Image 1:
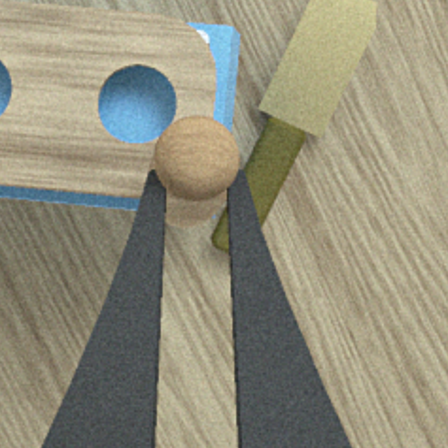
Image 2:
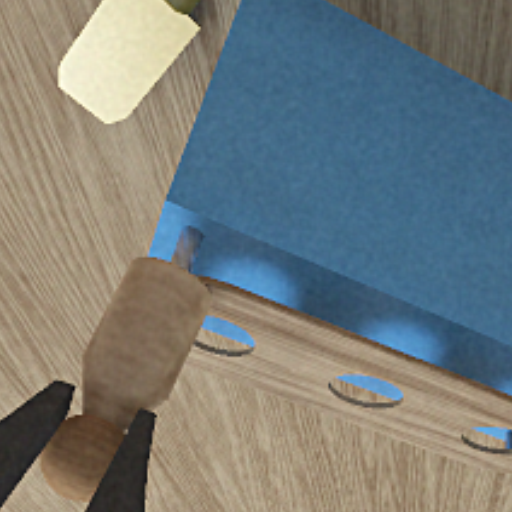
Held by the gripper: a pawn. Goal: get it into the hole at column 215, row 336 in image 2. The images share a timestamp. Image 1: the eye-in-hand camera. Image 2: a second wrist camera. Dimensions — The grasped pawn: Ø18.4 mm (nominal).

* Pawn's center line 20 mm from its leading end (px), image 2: x=131, y=365

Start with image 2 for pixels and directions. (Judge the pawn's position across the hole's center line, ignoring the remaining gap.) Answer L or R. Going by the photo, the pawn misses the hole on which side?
L

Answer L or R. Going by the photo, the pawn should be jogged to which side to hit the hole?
R
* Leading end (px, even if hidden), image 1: x=185, y=190
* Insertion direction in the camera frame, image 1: [0.05, 0.07, 1.00]
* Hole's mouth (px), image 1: x=136, y=103
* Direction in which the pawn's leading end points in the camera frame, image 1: [-0.07, 0.14, 0.99]
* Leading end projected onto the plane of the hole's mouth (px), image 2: x=174, y=276
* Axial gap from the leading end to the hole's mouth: 1.5 mm
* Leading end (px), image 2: x=172, y=282
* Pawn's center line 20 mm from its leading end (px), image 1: x=190, y=176
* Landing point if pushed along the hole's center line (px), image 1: x=186, y=191
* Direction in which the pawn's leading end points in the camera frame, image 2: [0.33, -0.88, 0.33]

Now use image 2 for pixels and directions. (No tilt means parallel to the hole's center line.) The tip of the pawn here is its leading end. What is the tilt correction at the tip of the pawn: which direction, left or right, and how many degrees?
Left, 7°

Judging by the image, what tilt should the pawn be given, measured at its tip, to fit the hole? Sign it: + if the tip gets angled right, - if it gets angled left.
-7°
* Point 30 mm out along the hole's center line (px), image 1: x=118, y=75

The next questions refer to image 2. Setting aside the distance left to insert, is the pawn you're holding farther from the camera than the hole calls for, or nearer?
Nearer

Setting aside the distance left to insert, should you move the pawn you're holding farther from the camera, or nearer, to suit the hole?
Farther

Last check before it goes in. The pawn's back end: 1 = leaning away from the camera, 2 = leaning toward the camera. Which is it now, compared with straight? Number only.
1

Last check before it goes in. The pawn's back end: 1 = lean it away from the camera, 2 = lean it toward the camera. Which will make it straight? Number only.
2
